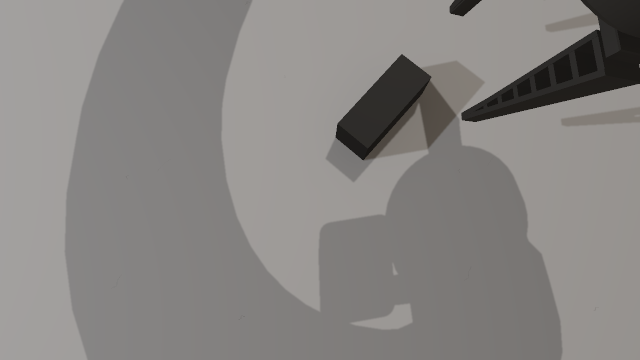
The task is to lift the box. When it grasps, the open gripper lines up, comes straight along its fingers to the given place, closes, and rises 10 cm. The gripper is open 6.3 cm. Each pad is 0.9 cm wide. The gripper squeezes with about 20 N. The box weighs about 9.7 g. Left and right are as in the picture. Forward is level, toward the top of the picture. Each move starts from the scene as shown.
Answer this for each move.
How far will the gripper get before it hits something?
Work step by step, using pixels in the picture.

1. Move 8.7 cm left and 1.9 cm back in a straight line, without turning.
Path of the gripper's tip: (462, 63) to (312, 92)
Height above the table: 4.6 cm to 4.6 cm
Nothing is in the way.
Answer: All the way

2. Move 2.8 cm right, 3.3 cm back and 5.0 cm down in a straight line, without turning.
Path of the gripper's tip: (462, 63) to (482, 144)
Height above the table: 4.6 cm to -0.4 cm
After 5.8 cm, a finger hits the table at (492, 187).
Answer: About 5.8 cm

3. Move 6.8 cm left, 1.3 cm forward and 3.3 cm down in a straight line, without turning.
Path of the gripper's tip: (462, 63) to (340, 69)
Height above the table: 4.6 cm to 1.3 cm
After 4.5 cm, a finger hits the box at (397, 114).
Answer: About 4.5 cm

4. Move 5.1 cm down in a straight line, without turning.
Path of the gripper's tip: (462, 63) to (438, 99)
Height above the table: 4.6 cm to -0.5 cm
After 4.5 cm, a finger hits the table at (451, 145).
Answer: About 4.5 cm
